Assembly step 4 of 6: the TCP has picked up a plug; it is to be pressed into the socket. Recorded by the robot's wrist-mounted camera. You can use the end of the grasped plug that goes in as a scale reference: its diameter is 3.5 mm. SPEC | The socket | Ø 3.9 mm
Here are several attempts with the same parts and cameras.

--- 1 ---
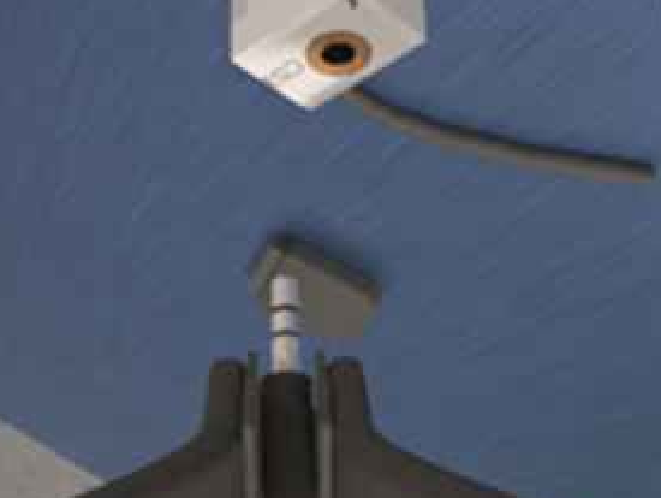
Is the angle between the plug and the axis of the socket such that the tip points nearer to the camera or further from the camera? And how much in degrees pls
0°

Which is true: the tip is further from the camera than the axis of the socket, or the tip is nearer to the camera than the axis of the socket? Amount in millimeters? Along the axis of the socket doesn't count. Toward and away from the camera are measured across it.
29.1 mm further

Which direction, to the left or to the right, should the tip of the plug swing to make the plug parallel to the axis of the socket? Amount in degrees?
0°
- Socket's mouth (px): x=338, y=54
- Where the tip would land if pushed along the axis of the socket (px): x=283, y=202

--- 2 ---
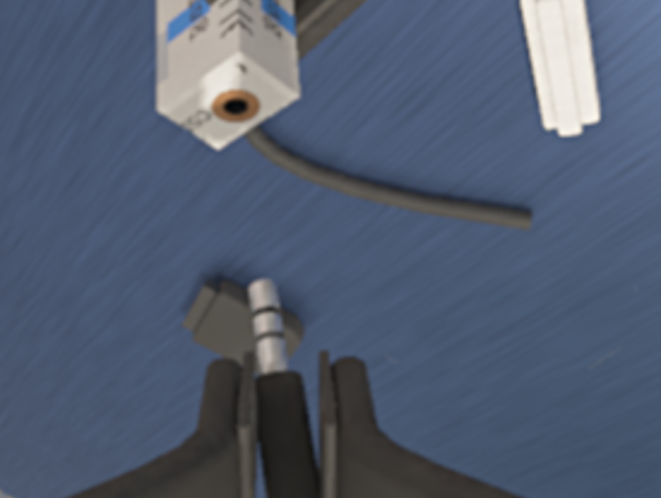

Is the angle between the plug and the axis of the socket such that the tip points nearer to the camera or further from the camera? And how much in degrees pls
1° nearer

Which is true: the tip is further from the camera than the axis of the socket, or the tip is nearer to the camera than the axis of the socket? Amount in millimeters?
0.1 mm nearer

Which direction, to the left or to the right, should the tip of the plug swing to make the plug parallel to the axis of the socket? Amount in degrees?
5° right
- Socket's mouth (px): x=235, y=106
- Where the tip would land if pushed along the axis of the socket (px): x=253, y=105

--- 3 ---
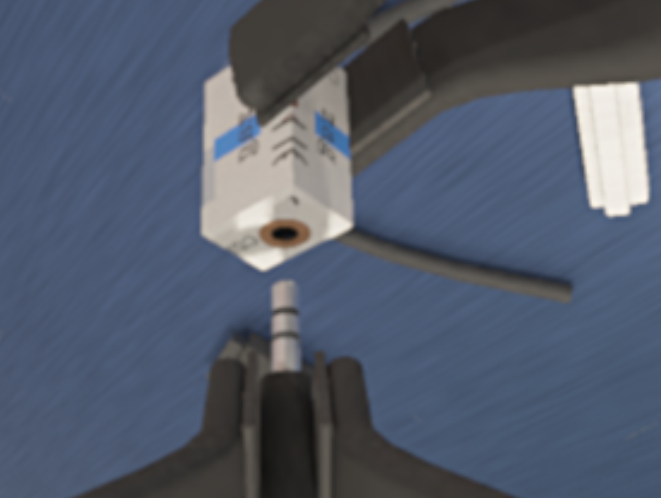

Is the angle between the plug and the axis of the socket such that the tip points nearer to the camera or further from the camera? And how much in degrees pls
0°

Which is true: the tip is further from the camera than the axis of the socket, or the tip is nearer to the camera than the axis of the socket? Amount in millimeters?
0.0 mm

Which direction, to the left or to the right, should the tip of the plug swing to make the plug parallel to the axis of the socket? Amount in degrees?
0°
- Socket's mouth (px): x=284, y=233
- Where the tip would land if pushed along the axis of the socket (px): x=284, y=233

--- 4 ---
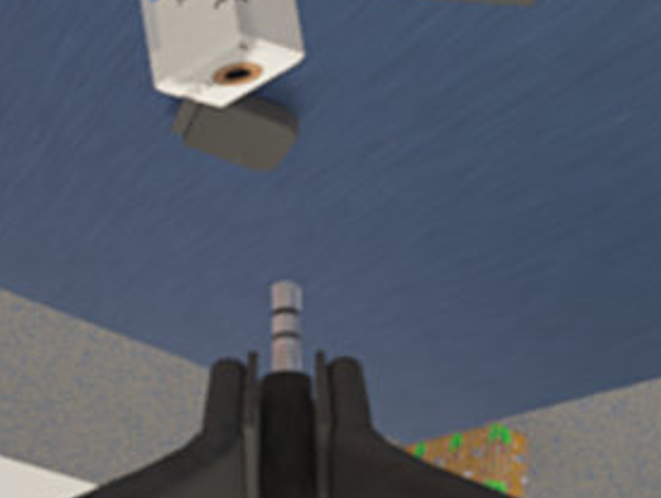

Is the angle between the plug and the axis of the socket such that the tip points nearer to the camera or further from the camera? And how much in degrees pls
19° further

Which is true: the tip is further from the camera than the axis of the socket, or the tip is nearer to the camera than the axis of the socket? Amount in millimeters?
0.2 mm further

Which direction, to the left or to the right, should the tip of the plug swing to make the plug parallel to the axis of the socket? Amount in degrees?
8° left
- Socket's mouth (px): x=237, y=74
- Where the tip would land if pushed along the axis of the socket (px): x=249, y=72

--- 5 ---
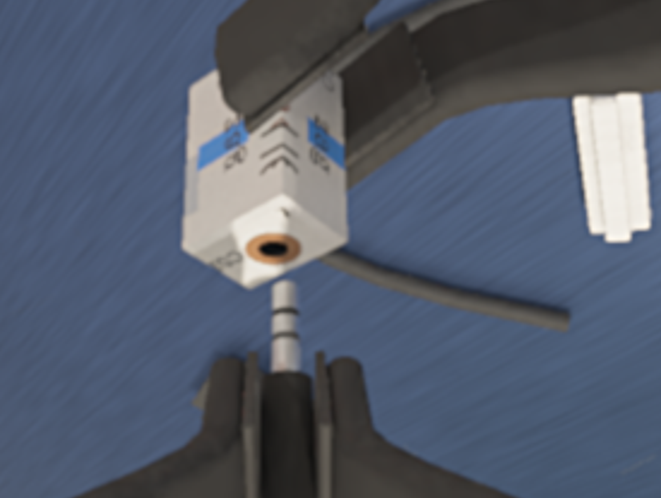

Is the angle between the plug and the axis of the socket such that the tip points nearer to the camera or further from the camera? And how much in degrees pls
2° nearer

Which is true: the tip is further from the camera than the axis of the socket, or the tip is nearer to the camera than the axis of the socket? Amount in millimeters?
8.1 mm further

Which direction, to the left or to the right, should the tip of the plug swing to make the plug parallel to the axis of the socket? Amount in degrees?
0°
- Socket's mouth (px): x=273, y=249
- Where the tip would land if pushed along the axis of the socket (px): x=285, y=284

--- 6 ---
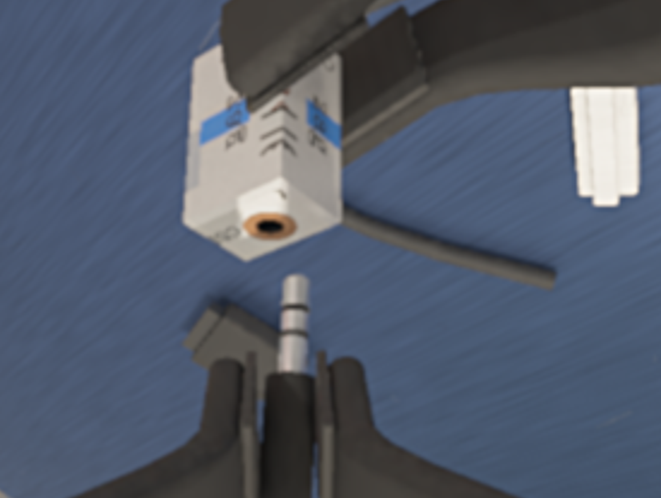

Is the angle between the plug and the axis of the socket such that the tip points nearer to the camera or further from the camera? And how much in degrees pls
4° nearer

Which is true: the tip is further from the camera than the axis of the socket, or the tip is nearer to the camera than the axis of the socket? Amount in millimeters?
2.1 mm further

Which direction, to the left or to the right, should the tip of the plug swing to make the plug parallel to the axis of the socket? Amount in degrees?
2° left
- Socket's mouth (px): x=270, y=226
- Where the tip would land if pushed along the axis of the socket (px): x=298, y=235
